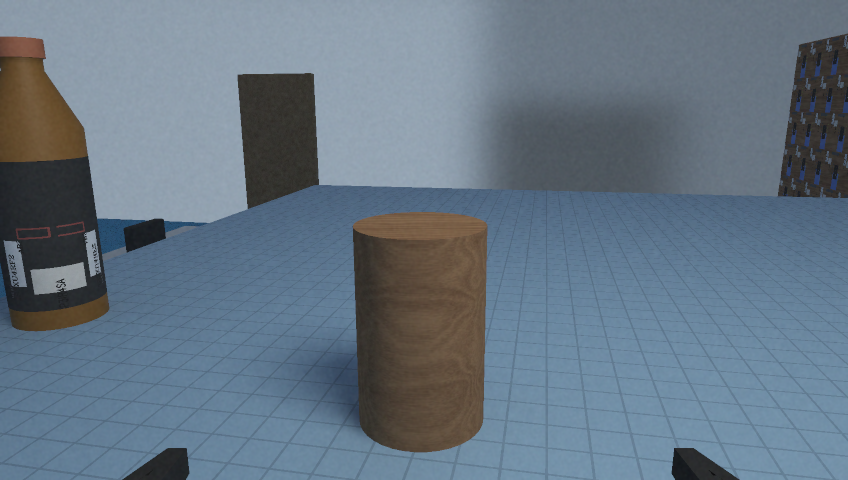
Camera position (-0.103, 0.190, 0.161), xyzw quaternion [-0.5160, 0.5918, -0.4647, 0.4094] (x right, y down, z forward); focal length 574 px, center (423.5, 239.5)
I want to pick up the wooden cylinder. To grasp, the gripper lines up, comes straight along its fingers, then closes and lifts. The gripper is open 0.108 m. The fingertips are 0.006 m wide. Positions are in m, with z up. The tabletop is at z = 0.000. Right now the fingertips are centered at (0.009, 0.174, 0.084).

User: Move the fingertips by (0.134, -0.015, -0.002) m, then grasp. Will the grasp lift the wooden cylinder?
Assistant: No.

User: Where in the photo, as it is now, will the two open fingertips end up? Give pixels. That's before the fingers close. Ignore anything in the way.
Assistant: (301, 283) and (540, 283)

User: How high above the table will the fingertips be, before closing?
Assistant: 0.082 m

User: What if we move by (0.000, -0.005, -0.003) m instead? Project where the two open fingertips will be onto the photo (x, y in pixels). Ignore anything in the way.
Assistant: (211, 469) and (691, 470)

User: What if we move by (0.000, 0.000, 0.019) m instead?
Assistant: (179, 381) and (681, 380)
